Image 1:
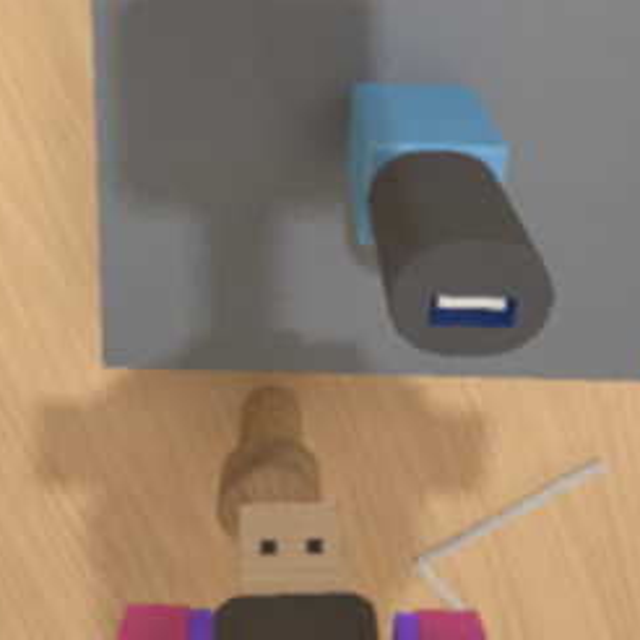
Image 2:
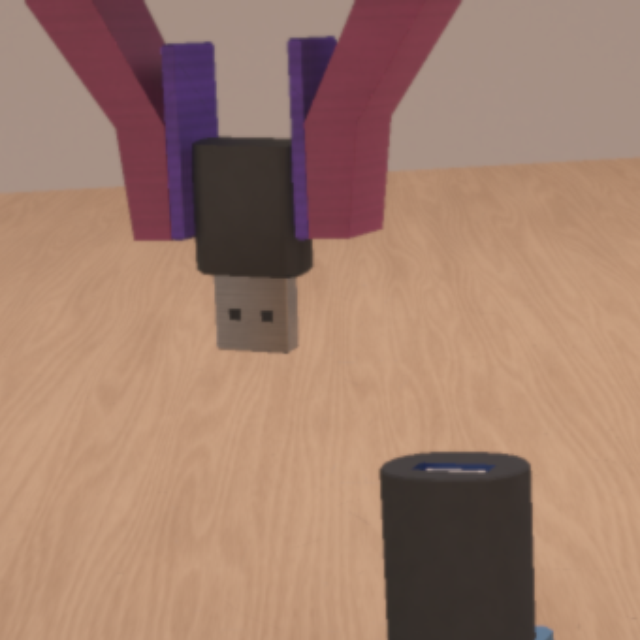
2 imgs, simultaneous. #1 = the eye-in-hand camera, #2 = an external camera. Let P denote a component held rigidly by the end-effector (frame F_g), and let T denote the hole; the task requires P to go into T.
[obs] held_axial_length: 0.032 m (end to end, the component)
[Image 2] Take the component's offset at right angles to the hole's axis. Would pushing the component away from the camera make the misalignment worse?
No
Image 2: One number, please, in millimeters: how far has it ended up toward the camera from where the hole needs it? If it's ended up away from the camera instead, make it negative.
+3.9 mm
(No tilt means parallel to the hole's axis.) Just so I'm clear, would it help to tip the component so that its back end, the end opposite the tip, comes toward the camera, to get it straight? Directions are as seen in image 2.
No
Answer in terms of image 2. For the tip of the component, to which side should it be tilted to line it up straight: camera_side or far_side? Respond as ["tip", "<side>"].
["tip", "camera_side"]
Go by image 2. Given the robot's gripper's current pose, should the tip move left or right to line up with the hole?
Right
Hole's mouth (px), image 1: (472, 312)
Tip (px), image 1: (288, 514)
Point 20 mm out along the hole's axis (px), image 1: (511, 420)
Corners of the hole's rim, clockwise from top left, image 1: (430, 295), (518, 298), (513, 328), (427, 325)
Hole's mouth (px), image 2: (453, 467)
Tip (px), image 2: (257, 348)
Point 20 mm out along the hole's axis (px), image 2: (448, 341)
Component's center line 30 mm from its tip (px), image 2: (250, 152)
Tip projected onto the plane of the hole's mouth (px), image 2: (266, 482)
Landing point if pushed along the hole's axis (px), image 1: (286, 386)
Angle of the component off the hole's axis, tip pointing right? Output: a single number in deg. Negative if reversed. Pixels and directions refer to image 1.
-2
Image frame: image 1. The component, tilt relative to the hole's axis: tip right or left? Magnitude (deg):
Left, 2°
